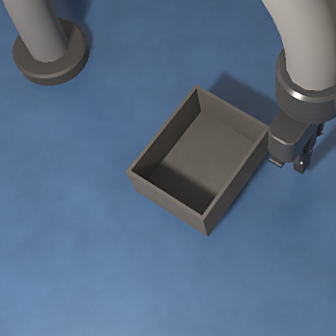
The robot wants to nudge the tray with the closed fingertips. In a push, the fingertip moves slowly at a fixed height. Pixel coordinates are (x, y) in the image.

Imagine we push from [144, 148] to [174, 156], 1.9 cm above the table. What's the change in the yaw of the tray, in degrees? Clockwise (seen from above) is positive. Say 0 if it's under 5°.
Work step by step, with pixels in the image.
In the image, it goes mostly right.
The center of mass is at [202, 162].
The push's line passes through the center of mass.
Pushing right, through the center of mass, slides it with almost no turn.
Answer: 0
